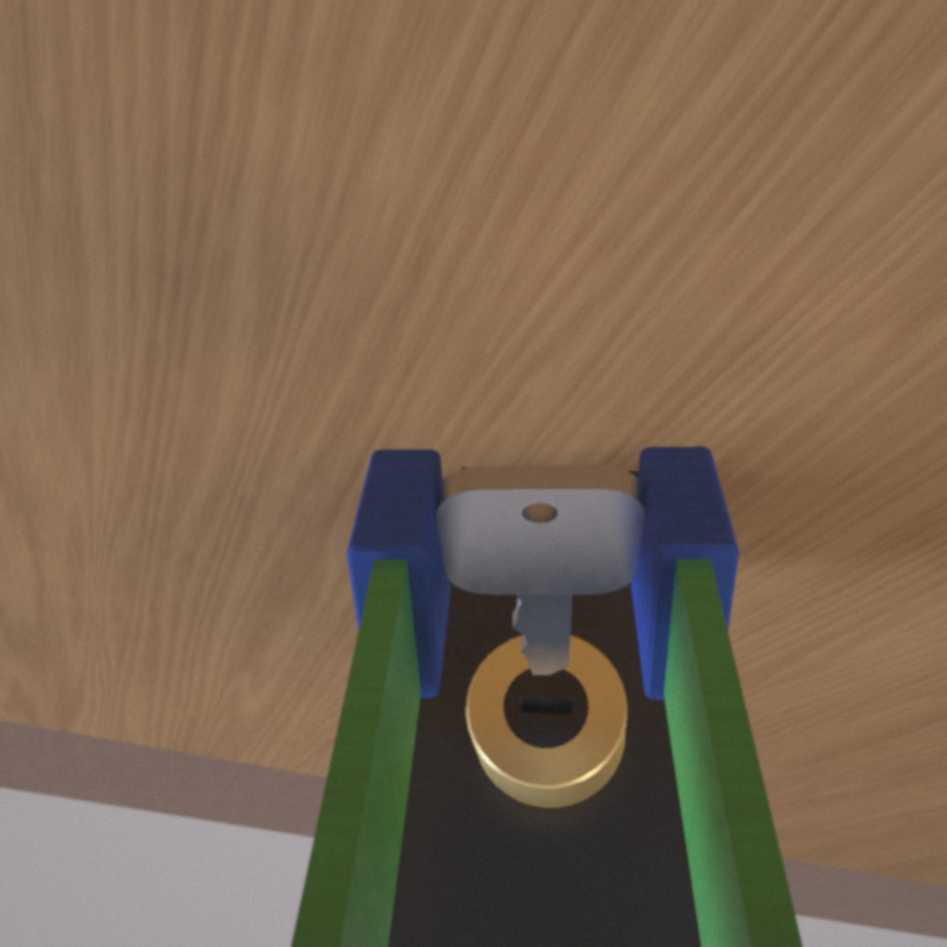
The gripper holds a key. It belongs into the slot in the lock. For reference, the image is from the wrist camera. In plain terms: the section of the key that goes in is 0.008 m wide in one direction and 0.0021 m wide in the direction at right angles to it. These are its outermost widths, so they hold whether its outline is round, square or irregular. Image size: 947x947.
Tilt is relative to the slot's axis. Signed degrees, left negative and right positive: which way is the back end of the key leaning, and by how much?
+3.1°
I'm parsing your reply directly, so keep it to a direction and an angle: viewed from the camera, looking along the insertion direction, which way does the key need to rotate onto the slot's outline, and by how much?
clockwise 3.8°
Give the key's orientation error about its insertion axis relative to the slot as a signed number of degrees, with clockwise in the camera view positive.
-3.8°
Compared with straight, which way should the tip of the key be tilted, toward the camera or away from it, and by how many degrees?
Away from the camera, 3.9°
